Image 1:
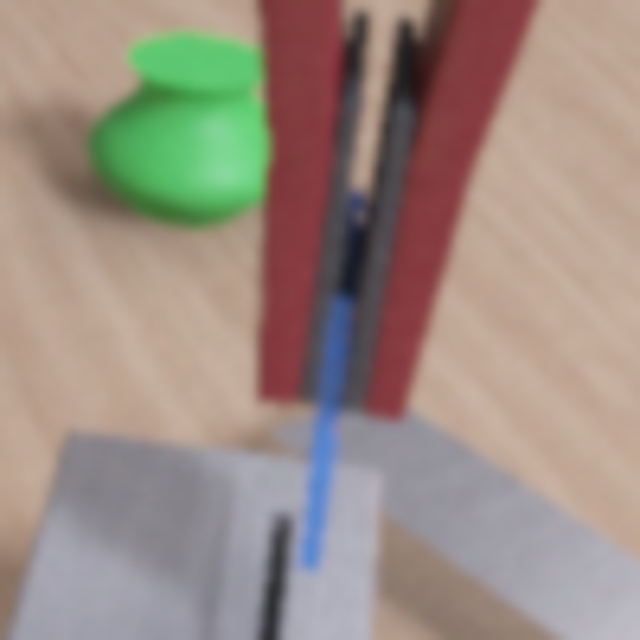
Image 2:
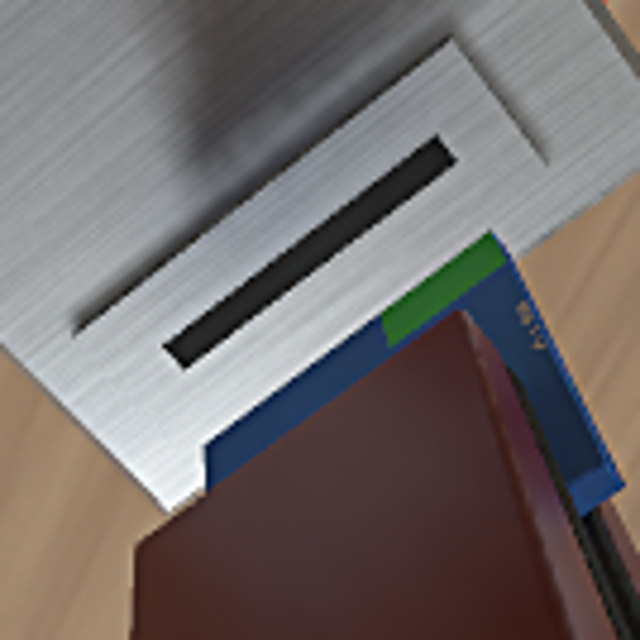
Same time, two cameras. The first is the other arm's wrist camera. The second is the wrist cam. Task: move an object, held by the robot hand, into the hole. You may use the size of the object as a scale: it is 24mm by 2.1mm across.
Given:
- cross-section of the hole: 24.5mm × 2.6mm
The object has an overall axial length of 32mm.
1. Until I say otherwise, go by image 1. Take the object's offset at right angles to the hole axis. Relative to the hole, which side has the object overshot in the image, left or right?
Right
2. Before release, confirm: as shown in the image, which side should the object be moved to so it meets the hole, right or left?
Left
